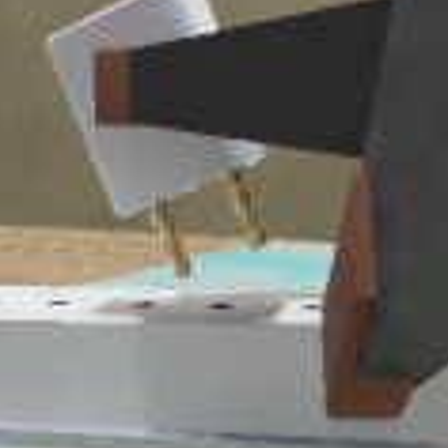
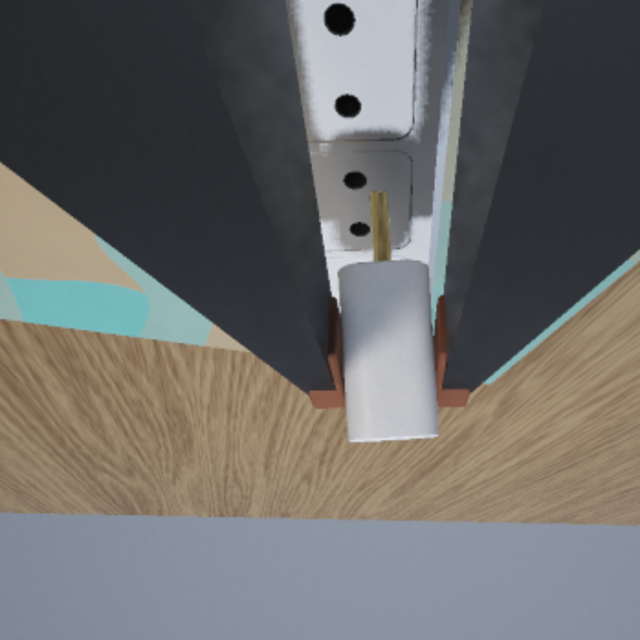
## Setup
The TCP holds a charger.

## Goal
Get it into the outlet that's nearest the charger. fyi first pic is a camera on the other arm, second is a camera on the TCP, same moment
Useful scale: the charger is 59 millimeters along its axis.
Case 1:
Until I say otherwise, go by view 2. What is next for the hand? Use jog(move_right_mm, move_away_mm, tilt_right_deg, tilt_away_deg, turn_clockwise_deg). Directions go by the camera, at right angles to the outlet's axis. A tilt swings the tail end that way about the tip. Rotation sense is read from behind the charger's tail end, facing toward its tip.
jog(-5.8, 11.7, -2, -21, 0)

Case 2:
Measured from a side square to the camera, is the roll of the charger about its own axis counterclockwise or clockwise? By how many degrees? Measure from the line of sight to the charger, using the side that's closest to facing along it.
0°
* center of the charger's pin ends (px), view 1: (222, 262)
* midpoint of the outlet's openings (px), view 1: (182, 305)
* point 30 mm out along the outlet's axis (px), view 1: (179, 177)
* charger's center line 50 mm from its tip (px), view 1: (137, 51)
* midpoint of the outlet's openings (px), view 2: (357, 206)
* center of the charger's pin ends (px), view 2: (379, 208)
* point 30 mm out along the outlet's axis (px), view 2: (359, 296)
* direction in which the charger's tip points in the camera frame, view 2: [-0.06, -1.00, -0.03]
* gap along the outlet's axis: 11.3 mm
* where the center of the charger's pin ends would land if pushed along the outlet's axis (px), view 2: (378, 174)
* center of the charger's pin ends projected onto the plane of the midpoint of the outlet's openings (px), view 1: (223, 311)
